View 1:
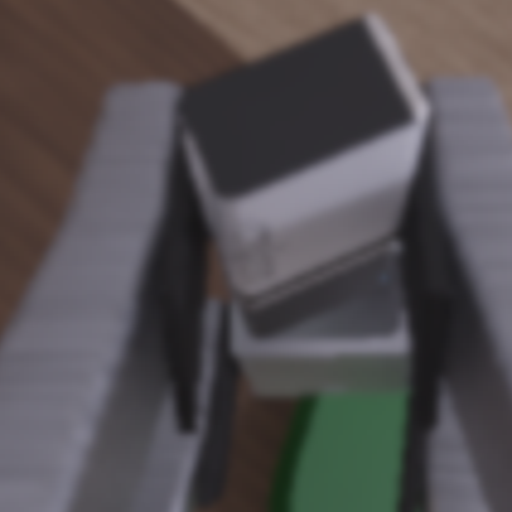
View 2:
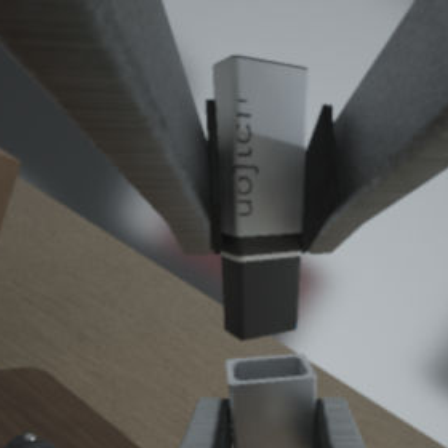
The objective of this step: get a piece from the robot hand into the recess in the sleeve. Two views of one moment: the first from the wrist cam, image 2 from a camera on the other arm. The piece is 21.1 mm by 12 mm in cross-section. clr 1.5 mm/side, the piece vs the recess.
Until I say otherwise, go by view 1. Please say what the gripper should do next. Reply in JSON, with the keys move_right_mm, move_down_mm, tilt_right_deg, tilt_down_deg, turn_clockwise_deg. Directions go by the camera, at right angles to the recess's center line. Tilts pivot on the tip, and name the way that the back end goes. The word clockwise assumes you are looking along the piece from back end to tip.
{"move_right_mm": 2.3, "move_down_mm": -1.2, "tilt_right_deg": -2, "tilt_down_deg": 0, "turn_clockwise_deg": 23}

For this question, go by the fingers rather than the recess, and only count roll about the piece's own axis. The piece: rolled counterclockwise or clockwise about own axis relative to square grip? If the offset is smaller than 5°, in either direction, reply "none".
counterclockwise
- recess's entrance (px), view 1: [323, 290]
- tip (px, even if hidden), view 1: [304, 276]
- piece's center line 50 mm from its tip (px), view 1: [302, 157]
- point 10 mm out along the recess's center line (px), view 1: [321, 274]
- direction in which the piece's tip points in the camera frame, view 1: [0.02, 0.42, 0.91]
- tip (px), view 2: [261, 329]
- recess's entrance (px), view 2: [269, 368]
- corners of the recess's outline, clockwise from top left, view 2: [232, 361], [300, 356], [309, 375], [234, 381]
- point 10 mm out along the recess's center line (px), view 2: [268, 340]
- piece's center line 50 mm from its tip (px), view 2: [261, 141]
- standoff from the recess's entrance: 14.1 mm
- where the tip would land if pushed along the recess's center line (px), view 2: [262, 370]
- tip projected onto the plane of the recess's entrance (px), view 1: [308, 298]

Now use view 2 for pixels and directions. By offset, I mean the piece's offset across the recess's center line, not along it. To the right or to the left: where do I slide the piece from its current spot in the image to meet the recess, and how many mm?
To the right, 2.2 mm

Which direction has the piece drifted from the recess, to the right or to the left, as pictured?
It has drifted to the left.
